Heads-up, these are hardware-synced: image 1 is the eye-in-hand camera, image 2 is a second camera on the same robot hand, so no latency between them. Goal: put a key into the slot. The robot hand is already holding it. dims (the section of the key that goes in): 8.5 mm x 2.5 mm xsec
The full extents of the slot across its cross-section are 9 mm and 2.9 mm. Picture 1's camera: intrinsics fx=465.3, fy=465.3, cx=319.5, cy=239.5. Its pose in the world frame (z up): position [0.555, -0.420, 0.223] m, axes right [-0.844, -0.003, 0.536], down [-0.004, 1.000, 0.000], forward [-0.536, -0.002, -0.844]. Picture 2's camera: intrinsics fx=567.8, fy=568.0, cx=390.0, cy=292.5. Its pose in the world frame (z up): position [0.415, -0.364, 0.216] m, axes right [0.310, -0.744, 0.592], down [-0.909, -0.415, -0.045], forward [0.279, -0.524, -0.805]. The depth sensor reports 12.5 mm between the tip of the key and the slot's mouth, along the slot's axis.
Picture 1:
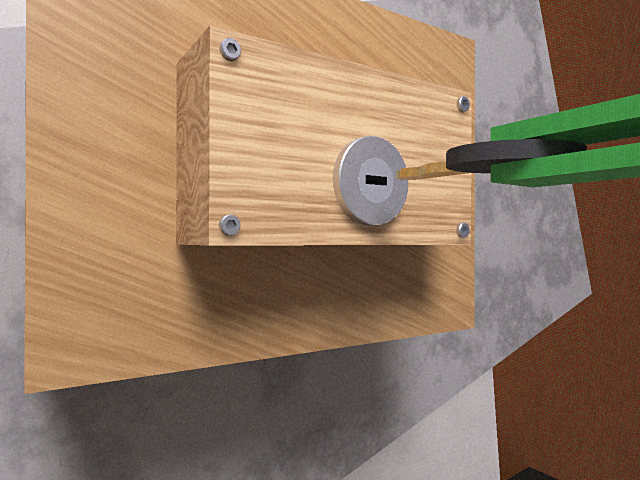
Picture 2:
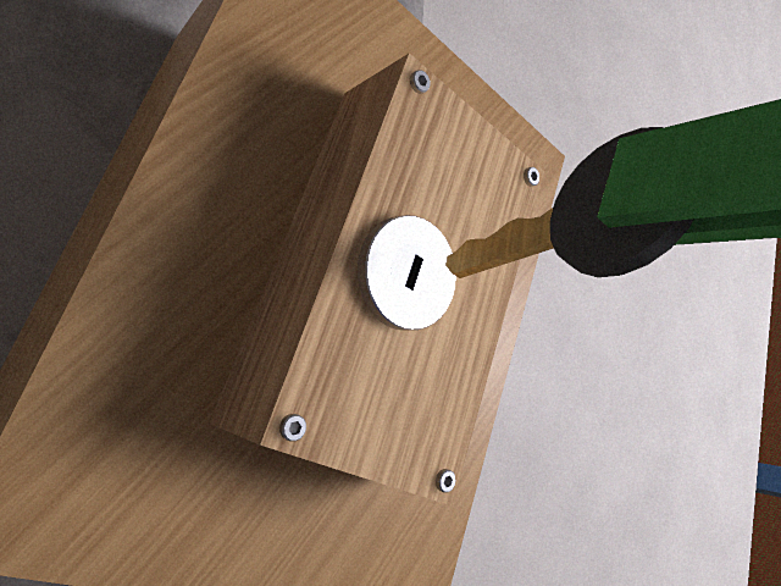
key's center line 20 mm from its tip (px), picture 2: (516, 238)
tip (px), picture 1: (399, 175)
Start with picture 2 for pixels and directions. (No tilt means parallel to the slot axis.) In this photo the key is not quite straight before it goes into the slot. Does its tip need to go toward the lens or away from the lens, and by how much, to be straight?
Away from the lens, 2°
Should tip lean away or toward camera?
away
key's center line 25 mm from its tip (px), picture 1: (455, 167)
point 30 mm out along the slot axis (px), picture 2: (506, 261)
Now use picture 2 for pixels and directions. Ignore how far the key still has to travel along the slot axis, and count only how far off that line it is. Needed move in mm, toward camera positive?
0.7 mm
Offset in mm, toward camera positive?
-0.7 mm
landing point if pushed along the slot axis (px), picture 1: (372, 180)
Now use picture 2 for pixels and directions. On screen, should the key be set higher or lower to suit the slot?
lower
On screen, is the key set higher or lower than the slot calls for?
higher
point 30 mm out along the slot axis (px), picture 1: (448, 168)
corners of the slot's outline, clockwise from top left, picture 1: (365, 174), (387, 176), (387, 185), (365, 183)
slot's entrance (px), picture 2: (414, 272)
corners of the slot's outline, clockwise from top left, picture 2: (415, 253), (423, 258), (413, 291), (404, 286)
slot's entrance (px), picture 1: (376, 180)
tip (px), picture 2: (449, 262)
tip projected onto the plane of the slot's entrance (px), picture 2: (415, 267)
